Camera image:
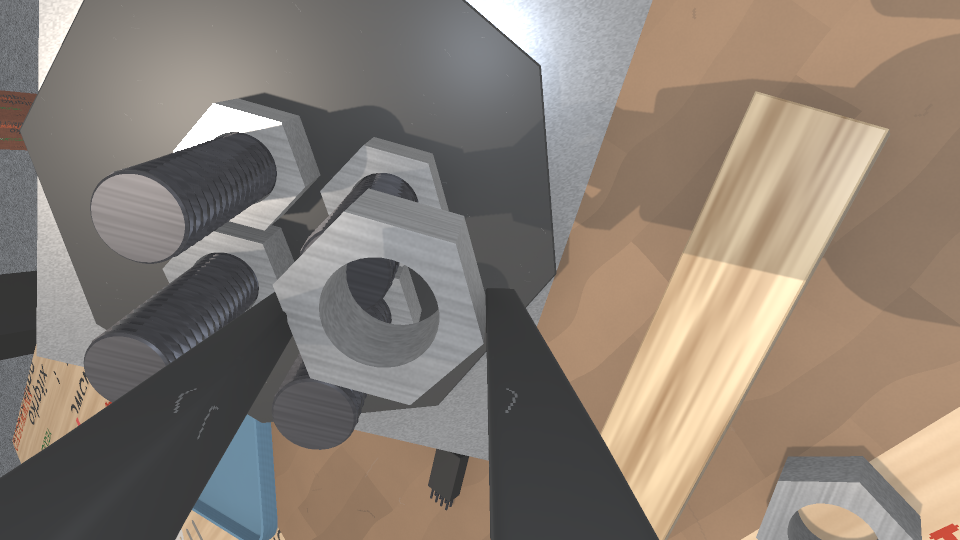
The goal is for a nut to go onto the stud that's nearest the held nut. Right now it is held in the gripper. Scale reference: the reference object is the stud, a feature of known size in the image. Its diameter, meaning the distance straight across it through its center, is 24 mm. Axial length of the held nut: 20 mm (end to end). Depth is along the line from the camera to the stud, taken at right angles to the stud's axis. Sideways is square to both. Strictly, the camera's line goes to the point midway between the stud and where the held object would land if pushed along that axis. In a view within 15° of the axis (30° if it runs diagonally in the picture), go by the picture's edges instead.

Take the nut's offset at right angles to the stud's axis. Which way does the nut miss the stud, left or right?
right
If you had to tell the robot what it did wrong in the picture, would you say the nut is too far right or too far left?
I'd say it's too far right.
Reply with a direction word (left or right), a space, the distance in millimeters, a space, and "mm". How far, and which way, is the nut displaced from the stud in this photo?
right 12.0 mm
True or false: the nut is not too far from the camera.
True
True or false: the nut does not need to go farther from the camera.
False
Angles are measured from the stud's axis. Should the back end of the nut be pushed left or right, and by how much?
Right, 3°
